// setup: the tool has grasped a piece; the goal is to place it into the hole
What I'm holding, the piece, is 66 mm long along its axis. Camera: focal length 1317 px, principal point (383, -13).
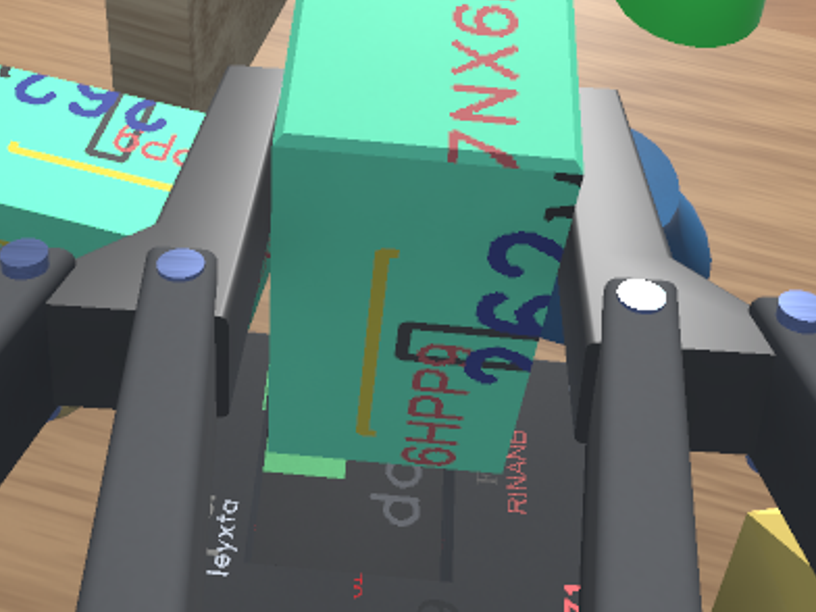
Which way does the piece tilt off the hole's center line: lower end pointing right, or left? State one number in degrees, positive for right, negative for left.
0
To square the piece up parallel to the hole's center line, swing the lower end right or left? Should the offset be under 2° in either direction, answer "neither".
neither
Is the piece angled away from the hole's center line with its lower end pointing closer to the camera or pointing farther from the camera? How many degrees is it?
Farther, 1°
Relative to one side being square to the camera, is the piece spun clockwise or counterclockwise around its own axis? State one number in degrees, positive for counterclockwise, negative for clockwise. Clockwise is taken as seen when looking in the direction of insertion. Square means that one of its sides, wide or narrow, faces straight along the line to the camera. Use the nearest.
3
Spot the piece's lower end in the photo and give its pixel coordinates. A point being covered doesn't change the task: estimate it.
(391, 362)
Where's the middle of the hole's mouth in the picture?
(356, 473)
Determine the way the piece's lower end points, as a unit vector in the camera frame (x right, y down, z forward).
[-0.07, 0.72, 0.69]
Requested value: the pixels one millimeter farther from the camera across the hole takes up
5.9
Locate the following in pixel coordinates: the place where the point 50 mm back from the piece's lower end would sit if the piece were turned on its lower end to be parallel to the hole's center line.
(425, 129)
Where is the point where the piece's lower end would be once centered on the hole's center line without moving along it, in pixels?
(371, 353)
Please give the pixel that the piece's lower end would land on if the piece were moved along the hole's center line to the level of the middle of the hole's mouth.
(373, 481)
